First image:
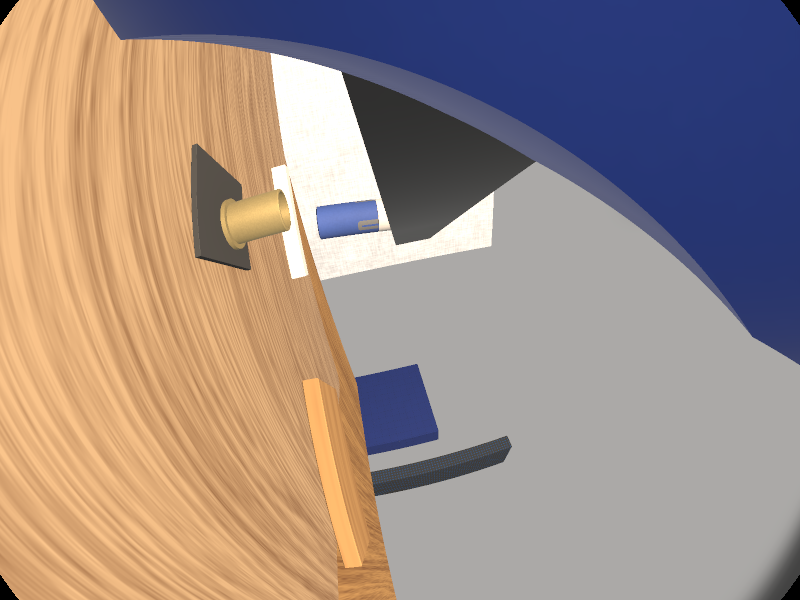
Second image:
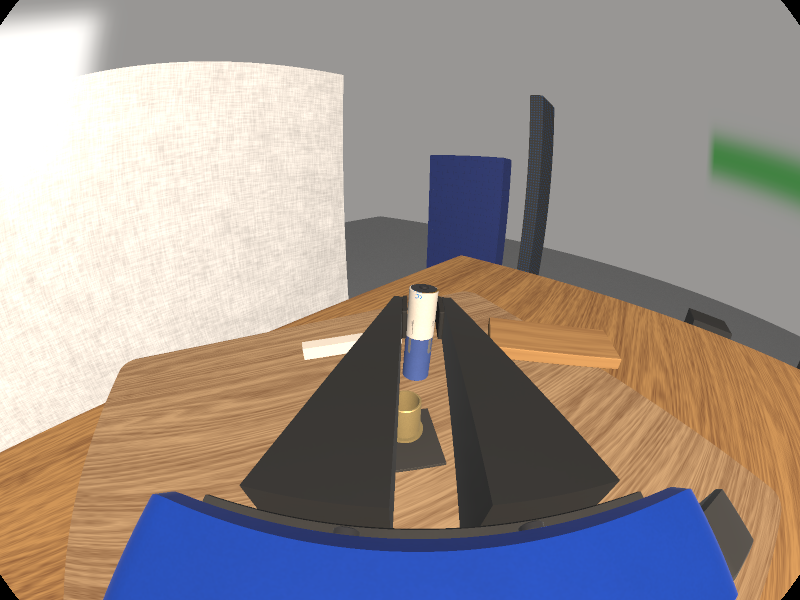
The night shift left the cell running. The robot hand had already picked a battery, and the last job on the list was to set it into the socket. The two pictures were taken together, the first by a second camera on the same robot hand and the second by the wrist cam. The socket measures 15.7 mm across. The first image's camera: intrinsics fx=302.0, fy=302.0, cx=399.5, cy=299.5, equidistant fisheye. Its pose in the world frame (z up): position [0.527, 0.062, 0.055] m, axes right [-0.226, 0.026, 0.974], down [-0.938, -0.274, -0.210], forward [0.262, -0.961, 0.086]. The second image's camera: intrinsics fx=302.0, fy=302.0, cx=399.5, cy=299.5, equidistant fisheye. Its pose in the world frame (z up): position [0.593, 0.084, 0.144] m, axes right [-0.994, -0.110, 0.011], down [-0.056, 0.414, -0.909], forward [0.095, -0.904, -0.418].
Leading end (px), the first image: (318, 223)
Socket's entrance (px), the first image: (284, 209)
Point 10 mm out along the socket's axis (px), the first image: (307, 203)
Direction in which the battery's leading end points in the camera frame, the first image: [-0.98, 0.15, -0.15]
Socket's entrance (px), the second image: (405, 400)
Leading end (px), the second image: (415, 373)
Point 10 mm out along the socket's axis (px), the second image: (405, 387)
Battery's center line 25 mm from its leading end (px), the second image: (419, 333)
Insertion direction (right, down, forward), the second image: [-0.01, 0.91, 0.42]
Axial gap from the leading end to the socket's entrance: 12 mm
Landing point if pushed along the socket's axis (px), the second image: (414, 389)
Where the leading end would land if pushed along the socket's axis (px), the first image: (292, 229)
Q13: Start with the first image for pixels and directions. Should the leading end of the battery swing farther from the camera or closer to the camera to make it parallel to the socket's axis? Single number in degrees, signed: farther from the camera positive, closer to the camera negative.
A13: +2.1
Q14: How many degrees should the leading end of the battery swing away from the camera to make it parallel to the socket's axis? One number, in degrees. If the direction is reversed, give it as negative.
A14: +2.1
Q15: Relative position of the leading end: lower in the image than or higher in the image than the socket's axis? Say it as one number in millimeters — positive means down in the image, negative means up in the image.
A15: +9
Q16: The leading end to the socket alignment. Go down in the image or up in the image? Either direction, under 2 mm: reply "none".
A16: Up
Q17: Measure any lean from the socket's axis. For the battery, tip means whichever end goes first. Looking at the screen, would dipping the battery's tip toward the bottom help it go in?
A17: Yes
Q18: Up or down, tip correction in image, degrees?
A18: Down 4.6°
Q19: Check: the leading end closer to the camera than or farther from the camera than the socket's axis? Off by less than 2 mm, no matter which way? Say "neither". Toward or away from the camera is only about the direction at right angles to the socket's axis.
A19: Farther
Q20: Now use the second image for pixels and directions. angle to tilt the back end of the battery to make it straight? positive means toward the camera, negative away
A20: +4.2°
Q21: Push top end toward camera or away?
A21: toward
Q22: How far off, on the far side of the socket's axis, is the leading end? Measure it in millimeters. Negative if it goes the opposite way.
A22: +10
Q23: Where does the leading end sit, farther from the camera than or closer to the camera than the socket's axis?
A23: Farther
